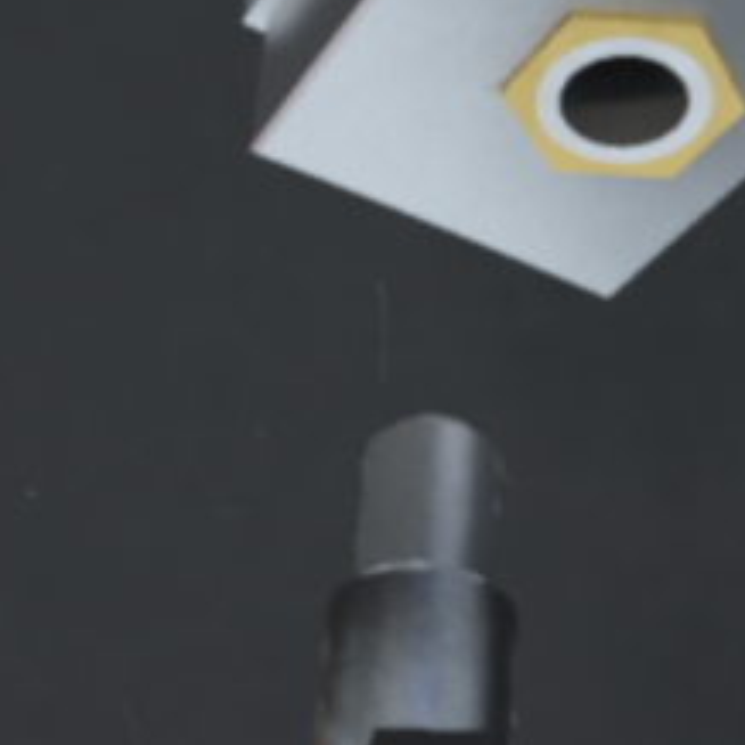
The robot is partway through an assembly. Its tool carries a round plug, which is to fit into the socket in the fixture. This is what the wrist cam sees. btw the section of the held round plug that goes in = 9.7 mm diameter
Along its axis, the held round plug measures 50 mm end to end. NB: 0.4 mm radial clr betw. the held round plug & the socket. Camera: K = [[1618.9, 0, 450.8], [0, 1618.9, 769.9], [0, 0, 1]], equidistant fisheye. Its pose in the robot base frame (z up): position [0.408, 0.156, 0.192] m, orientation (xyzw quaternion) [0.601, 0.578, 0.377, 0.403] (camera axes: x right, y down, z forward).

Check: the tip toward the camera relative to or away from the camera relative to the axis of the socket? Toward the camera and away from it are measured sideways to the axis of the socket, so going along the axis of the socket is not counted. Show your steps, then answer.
Tip at (433, 441), socket at (624, 102)
Gap along the axis ≈ 28.6 mm
Pushed straight in, it lands at (440, 158)
Its miss has a component of 53.9 px away from the camera
Scale that way ≈ 8.69 px/mm
Offset = 53.9 / 8.69 = 6.2 mm
So: away
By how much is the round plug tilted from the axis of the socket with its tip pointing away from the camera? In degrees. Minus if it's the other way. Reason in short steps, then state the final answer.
Tip at (433, 441)
20 mm back along its center line: (417, 694)
If it were straight, that would be at (428, 691)
The difference has a component of 3.5 px away from the camera
At about 6.62 px/mm, that's 3.5 / 6.62 = 0.5 mm
Its back end leans asin(0.5 / 20) = 1° that way, so its tip points toward the camera
So: -1
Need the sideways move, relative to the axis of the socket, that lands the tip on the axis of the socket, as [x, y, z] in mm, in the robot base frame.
[-6.3, 14.8, 0.0]
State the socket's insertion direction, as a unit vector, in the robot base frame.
[0.00, 0.00, -1.00]
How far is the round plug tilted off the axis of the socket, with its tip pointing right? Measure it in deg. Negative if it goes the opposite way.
+2
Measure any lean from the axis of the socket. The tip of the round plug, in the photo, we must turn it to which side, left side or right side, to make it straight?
left
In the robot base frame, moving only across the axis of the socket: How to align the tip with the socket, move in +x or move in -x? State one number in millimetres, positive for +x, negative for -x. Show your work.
Move right ≈ 14.8 mm, along [-0.01, 1.00, 0.00]
Move away from the camera ≈ -6.2 mm, along [1.00, 0.01, 0.00]
x: 14.8 × -0.01 + -6.2 × 1.0 = -6.3 mm
So: -6.3
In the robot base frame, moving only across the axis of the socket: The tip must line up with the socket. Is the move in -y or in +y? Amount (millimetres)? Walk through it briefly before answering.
Move right ≈ 14.8 mm, along [-0.01, 1.00, 0.00]
Move away from the camera ≈ -6.2 mm, along [1.00, 0.01, 0.00]
y: 14.8 × 1.0 + -6.2 × 0.01 = 14.7 mm
So: +y, 14.7 mm
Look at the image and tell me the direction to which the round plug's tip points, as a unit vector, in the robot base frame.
[-0.03, 0.04, -1.00]
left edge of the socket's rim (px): (558, 102)
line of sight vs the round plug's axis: 57 degrees
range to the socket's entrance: 13.1 cm
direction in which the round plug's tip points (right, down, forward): [0.05, -0.93, 0.36]
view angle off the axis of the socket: 44 degrees
